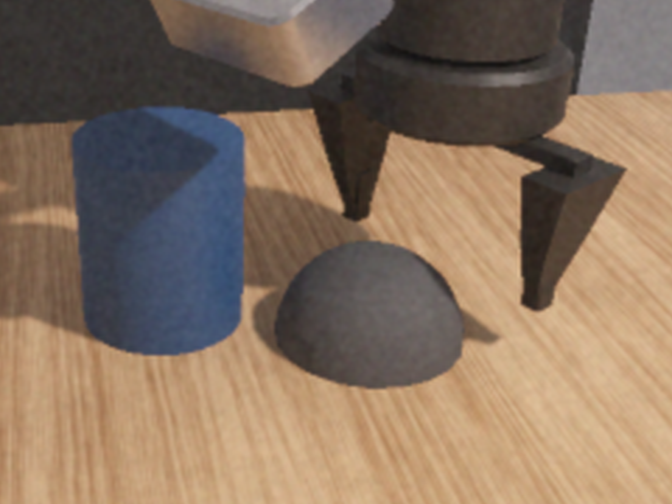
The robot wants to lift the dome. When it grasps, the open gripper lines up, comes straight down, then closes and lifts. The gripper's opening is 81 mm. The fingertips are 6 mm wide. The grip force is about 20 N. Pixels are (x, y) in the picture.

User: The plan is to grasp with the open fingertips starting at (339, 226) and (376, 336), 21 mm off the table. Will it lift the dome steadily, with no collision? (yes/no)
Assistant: no
